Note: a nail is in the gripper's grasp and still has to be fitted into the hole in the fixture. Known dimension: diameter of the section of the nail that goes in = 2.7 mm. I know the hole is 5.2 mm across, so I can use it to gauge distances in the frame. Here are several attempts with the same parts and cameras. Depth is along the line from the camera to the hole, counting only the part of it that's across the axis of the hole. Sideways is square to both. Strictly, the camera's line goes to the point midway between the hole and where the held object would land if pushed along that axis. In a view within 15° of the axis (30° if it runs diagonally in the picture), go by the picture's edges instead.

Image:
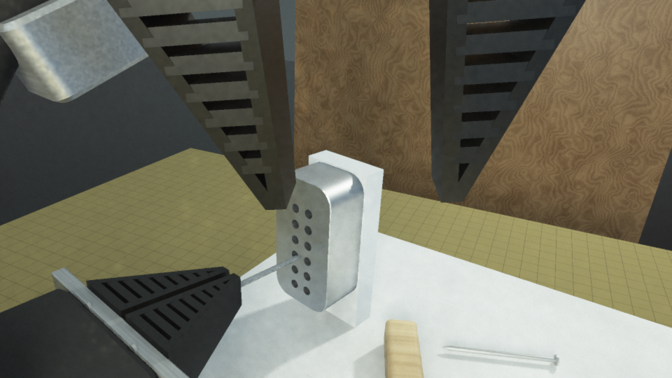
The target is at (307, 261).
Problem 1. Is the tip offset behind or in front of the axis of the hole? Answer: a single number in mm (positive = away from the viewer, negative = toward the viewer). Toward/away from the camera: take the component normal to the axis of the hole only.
-4
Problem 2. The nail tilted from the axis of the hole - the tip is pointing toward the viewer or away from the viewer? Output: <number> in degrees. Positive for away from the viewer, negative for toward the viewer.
-1

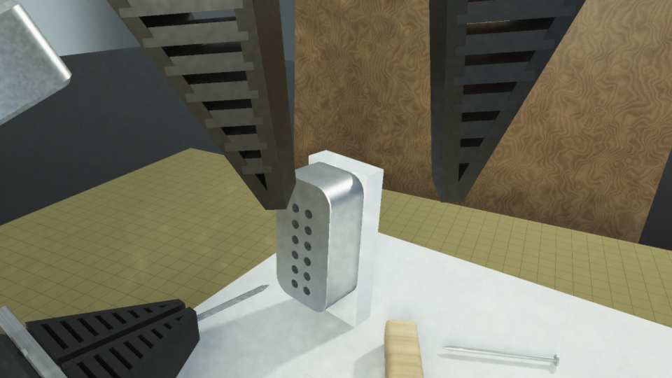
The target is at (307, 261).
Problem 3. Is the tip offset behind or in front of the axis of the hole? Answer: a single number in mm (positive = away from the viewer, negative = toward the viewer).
+1

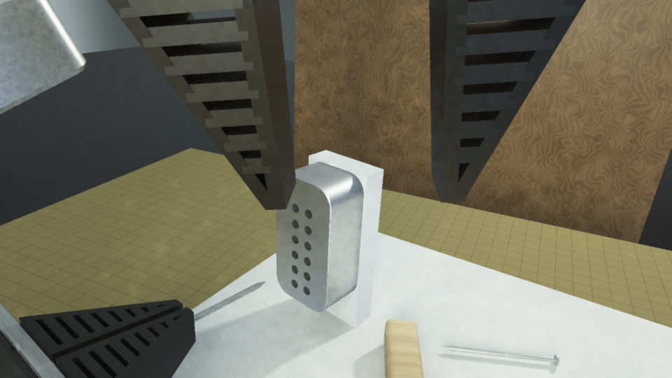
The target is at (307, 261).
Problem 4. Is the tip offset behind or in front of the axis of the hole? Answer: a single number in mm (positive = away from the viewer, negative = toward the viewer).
-1
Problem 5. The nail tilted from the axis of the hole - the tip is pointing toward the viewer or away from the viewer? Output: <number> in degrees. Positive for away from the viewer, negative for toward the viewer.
+1

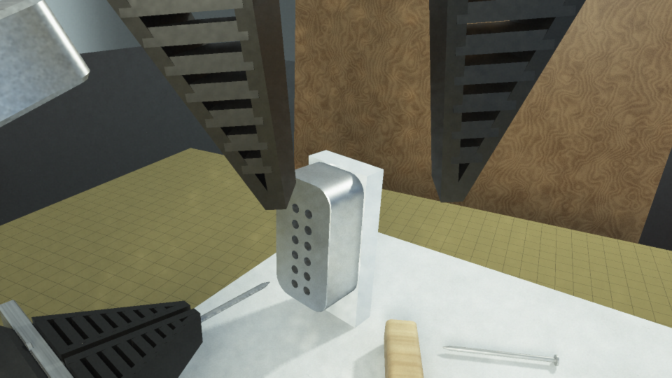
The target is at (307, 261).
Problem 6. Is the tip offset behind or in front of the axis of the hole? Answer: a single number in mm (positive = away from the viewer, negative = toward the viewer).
0
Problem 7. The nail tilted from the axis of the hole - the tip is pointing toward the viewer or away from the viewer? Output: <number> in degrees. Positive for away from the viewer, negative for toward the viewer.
0

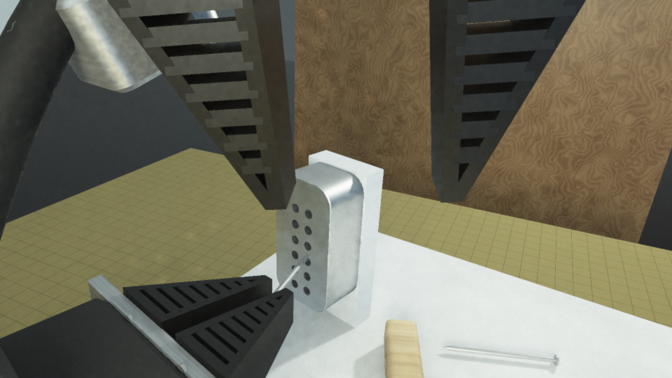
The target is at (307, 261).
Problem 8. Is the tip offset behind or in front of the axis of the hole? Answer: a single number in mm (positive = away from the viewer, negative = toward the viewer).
-9
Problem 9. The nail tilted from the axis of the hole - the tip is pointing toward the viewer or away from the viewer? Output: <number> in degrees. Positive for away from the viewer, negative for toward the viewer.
+22

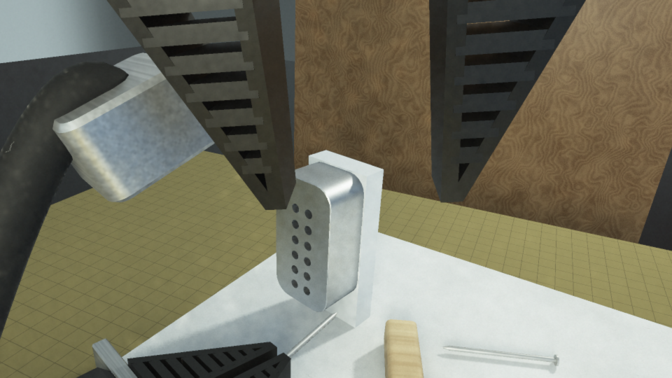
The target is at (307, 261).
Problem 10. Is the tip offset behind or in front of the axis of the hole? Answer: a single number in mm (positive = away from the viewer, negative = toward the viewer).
-11
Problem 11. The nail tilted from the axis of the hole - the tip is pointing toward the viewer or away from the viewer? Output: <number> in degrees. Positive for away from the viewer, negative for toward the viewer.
+3

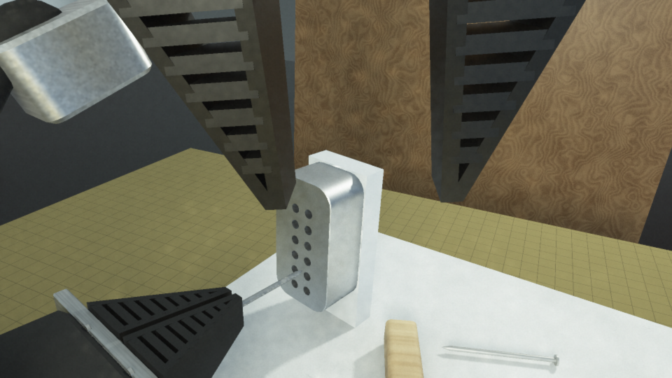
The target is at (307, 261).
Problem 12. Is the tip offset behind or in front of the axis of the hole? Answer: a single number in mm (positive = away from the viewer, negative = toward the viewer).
-3
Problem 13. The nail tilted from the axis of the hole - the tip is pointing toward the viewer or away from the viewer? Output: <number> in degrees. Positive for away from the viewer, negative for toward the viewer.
0

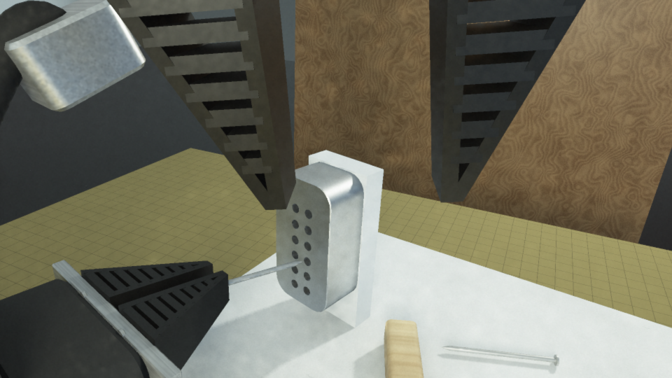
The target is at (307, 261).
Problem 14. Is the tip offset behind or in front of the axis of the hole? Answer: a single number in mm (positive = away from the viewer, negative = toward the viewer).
0
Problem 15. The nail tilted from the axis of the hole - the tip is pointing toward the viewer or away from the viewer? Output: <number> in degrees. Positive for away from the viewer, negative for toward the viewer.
-18
